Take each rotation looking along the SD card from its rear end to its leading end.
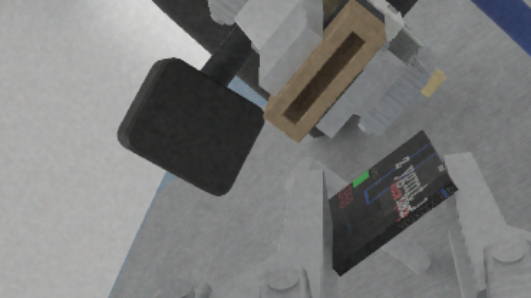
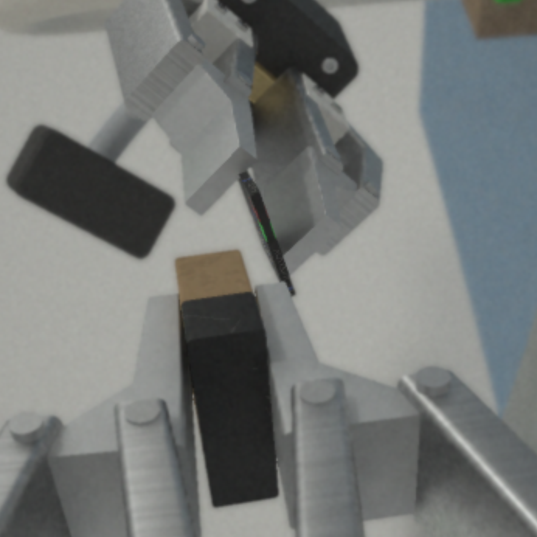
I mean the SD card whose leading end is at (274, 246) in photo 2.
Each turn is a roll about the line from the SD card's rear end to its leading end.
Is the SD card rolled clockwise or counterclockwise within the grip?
Counterclockwise
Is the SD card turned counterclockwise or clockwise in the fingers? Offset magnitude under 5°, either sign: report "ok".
Counterclockwise
